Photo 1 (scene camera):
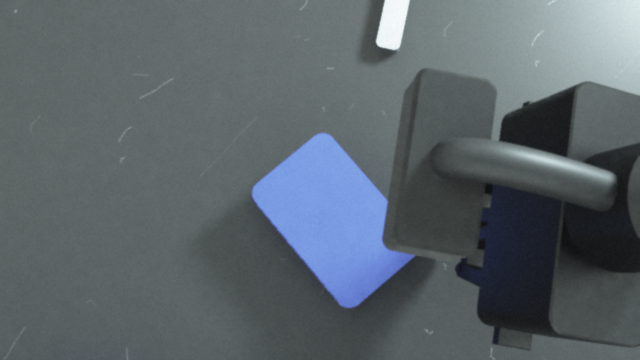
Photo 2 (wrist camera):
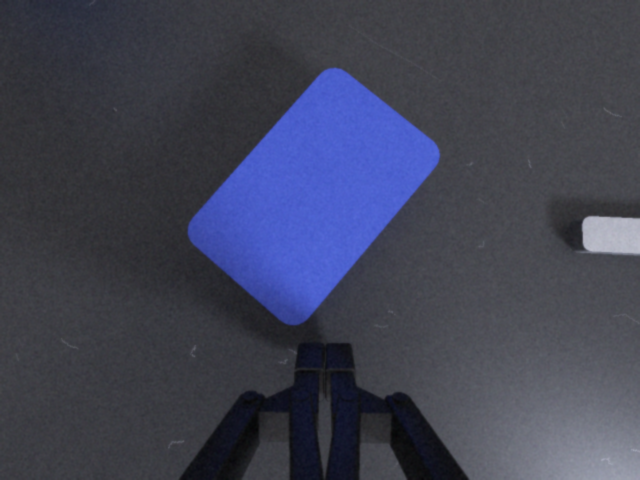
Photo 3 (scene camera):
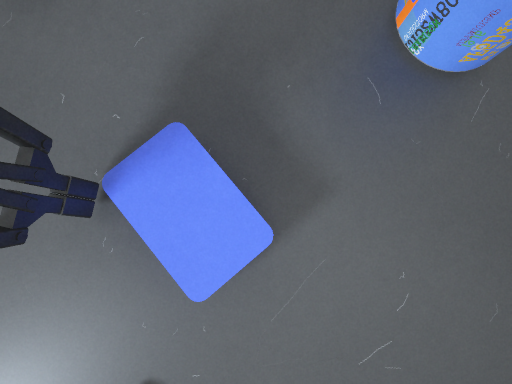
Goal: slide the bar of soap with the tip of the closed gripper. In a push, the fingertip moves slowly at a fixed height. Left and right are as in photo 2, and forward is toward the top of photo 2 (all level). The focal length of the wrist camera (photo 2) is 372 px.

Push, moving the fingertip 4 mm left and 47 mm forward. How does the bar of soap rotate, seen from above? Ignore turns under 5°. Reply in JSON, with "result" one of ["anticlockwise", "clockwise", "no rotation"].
{"result": "clockwise"}
